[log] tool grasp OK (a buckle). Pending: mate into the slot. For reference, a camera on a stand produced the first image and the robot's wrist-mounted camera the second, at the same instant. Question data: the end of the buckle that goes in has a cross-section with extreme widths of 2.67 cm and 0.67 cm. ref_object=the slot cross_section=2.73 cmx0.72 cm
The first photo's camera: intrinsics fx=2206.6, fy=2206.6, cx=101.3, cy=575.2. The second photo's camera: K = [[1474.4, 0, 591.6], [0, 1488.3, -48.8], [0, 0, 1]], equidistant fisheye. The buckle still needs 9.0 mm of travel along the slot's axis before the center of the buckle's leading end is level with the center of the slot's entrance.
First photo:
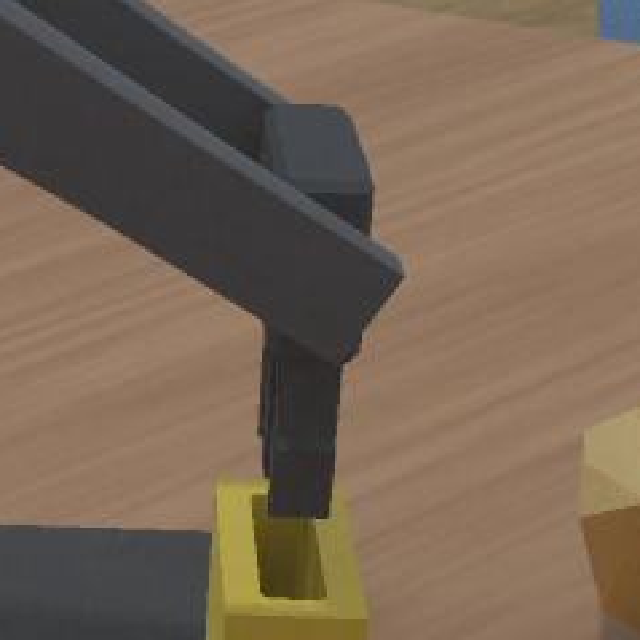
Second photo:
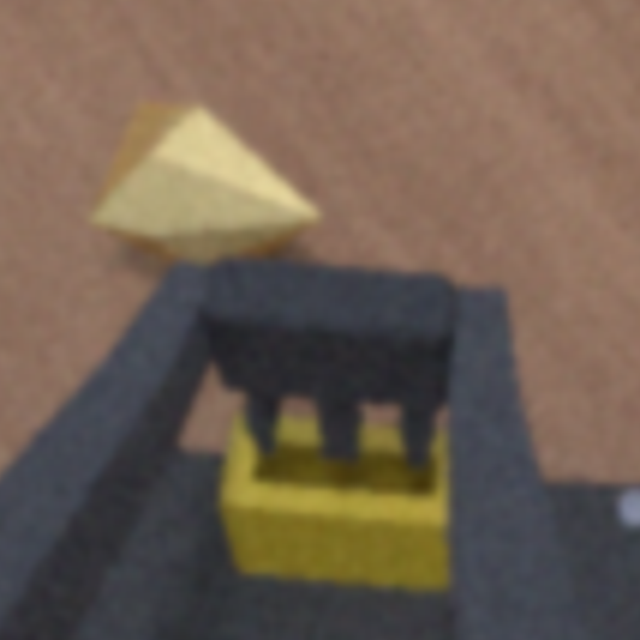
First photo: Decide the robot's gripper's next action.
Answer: It's lined up and straight, so slide it straight in.
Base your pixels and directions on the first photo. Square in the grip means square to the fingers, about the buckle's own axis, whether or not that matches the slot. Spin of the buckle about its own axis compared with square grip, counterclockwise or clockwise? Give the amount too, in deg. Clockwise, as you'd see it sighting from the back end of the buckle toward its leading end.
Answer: 0°
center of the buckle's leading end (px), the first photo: (292, 472)
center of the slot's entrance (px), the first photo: (286, 544)
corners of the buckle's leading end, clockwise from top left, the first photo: (257, 429), (314, 431), (330, 519), (268, 517)
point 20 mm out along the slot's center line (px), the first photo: (299, 380)
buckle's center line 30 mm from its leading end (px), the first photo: (311, 214)
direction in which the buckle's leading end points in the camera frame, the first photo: [-0.03, 0.89, 0.45]
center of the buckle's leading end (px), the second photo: (343, 440)
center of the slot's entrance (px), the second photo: (345, 469)
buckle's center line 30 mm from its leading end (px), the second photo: (332, 328)
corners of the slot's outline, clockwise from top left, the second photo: (257, 438), (440, 454), (437, 498), (250, 482)
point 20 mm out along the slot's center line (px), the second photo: (339, 402)
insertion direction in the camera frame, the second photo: [-0.09, 0.73, 0.68]
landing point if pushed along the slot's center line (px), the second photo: (345, 469)
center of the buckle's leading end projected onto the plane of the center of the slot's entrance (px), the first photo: (286, 544)
